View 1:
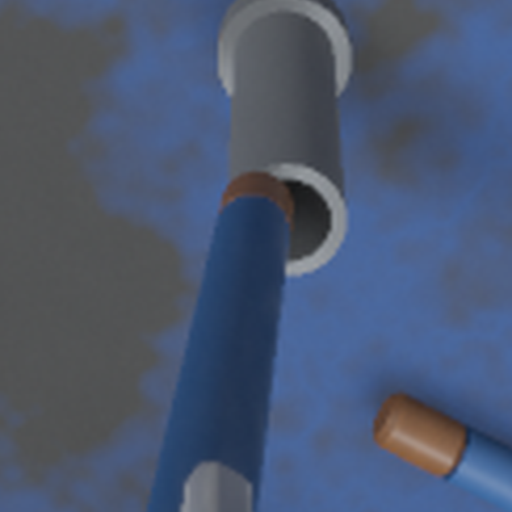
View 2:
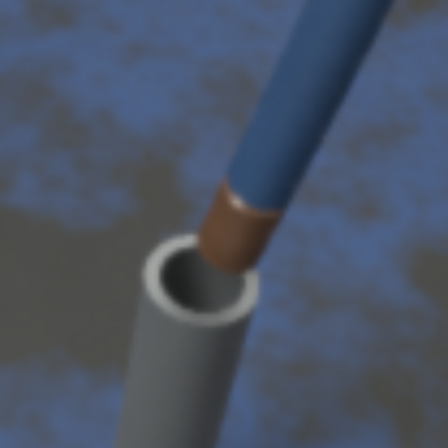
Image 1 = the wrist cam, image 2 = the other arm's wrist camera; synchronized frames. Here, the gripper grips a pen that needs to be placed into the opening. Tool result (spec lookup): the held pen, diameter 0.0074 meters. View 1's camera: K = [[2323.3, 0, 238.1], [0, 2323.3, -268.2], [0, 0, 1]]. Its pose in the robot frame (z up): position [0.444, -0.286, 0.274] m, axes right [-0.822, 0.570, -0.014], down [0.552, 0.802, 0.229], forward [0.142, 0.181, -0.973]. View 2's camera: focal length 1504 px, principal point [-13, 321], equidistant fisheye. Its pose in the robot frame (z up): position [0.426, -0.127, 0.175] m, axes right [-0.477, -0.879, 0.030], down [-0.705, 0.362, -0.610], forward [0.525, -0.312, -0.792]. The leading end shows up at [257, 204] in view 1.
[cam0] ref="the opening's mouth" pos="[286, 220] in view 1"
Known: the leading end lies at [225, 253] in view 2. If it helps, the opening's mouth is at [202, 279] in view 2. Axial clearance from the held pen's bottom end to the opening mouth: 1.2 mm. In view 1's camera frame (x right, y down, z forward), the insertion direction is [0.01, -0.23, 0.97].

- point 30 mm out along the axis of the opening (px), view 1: [288, 363]
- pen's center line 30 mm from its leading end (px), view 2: [327, 47]
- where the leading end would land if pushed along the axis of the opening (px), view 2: [223, 260]
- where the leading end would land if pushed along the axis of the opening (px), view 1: [257, 199]
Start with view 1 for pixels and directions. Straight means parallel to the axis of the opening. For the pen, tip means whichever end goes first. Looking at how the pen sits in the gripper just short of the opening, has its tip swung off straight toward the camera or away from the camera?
Its tip has swung 10° away from the camera.
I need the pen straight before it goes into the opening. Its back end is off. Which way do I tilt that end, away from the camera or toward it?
Away from the camera.
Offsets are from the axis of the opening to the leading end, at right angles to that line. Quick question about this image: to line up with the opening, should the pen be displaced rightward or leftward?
It should be displaced rightward.
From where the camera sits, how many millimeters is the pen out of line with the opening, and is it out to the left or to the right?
3 mm, to the left
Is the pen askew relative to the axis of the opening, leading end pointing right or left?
right
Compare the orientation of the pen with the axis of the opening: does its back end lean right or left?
left
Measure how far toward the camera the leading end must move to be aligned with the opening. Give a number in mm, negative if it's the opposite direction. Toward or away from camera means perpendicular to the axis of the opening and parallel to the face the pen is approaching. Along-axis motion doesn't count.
-2
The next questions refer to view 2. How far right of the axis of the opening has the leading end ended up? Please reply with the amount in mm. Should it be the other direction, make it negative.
2
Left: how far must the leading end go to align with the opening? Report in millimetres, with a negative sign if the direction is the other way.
2
